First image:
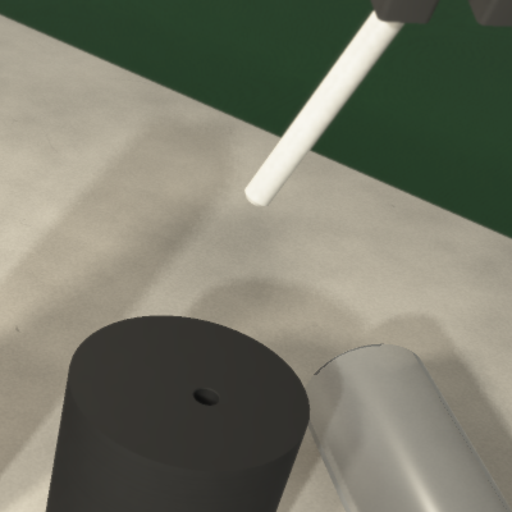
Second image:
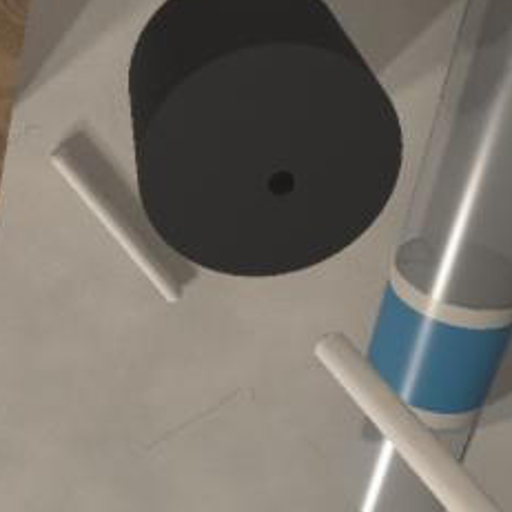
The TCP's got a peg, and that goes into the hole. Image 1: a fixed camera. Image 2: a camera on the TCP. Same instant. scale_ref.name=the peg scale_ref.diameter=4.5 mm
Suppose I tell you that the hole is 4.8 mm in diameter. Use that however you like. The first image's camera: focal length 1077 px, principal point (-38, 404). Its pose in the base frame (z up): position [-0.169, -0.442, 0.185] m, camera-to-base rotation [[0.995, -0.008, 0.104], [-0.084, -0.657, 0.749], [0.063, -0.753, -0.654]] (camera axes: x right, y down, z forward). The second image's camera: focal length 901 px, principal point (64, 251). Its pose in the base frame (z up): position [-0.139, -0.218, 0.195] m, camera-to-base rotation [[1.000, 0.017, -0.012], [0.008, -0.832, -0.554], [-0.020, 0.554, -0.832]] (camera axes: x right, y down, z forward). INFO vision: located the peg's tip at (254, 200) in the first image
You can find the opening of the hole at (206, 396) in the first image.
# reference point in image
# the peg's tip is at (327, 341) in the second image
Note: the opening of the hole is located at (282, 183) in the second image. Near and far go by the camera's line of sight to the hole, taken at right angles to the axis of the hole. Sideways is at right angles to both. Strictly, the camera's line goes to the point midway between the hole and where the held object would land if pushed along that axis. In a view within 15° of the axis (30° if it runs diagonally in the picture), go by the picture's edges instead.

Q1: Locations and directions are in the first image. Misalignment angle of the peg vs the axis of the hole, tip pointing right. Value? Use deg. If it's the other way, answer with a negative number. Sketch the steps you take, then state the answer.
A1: Tip at (254, 200)
30 mm back along its center line: (376, 34)
If it were straight, that would be at (304, 14)
The difference has a component of 75.1 px right
At about 7.27 px/mm, that's 75.1 / 7.27 = 10.3 mm
Its back end leans asin(10.3 / 30) = 20° that way, so its tip points left
Answer: -20
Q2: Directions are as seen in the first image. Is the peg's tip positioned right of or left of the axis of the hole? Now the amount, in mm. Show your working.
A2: Tip at (254, 200), hole at (206, 396)
Gap along the axis ≈ 41.9 mm
Pushed straight in, it lands at (199, 399)
Its miss has a component of 5.8 px left
Scale that way ≈ 5.51 px/mm
Offset = 5.8 / 5.51 = 1.1 mm
Answer: 1.1 mm left
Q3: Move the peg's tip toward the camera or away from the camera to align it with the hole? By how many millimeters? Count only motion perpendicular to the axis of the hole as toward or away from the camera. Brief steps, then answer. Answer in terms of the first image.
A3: The first image: tip at (254, 200), hole at (206, 396)
The second image: tip at (327, 341), hole at (282, 183)
Let g be the gap along the axis, d the offset away from the first image's camera, and s the offset to the right in the first image
s ≈ -1.1 mm
In the first image it looks 32.1 mm out along the axis: 0.79 g + 0.62 d = 32.1
In the second image it looks 22.0 mm out along the axis: 0.52 g - 0.56 d + 0.64 s = 22.0
Solving: g = 41.9 mm, d = -1.6 mm
Answer: 1.6 mm away
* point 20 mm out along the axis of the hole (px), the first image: (230, 309)
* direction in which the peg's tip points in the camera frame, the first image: [-0.42, 0.68, 0.61]
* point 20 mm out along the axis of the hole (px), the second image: (306, 247)
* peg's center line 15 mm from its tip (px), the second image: (395, 419)
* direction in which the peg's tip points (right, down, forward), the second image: [-0.34, -0.56, 0.76]
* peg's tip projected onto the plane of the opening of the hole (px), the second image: (273, 187)
